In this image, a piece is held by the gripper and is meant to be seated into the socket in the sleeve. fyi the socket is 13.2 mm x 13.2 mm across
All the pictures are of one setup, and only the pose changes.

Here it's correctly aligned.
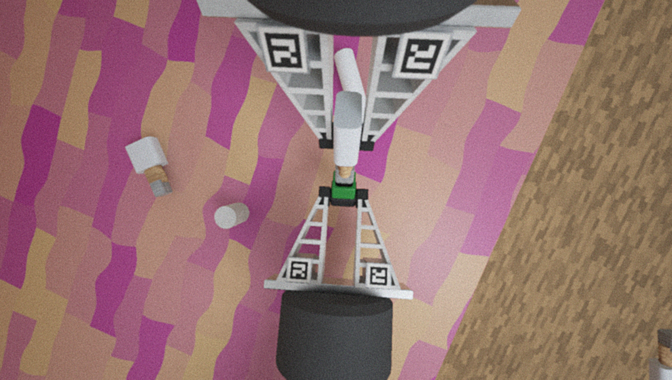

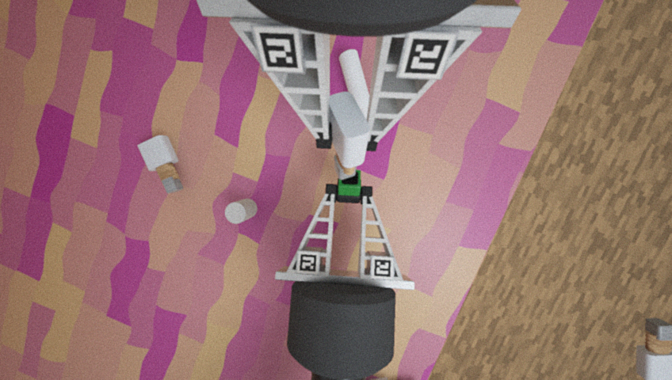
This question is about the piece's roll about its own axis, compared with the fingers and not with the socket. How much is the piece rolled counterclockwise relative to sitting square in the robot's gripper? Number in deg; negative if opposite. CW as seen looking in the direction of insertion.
+24
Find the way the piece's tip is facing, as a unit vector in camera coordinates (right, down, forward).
[0.00, 0.43, 0.90]

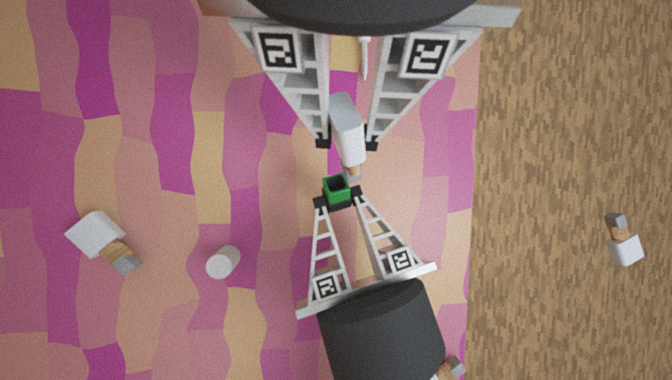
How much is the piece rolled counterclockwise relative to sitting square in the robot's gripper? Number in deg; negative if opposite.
+21
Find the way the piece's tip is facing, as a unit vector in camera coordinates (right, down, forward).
[0.15, 0.52, 0.84]

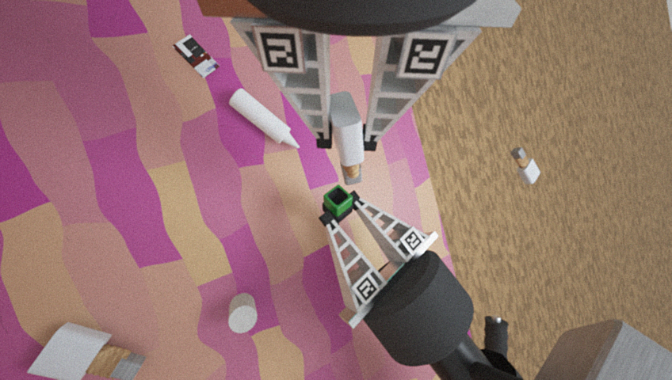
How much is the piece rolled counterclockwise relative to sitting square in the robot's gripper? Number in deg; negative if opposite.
+15
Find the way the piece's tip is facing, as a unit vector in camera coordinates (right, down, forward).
[0.14, 0.58, 0.80]

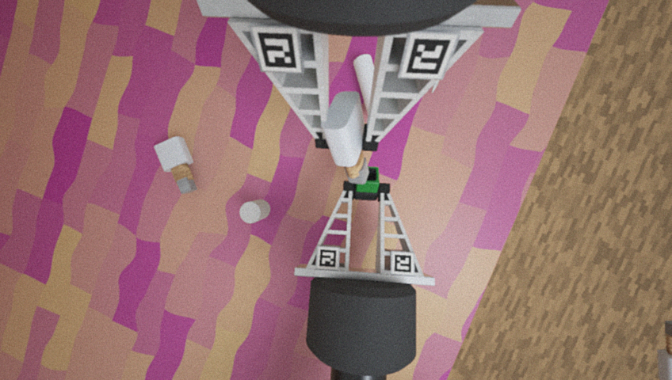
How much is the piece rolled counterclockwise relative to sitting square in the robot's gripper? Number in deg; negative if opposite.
-15
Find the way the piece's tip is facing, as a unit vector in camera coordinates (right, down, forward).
[0.24, 0.56, 0.79]
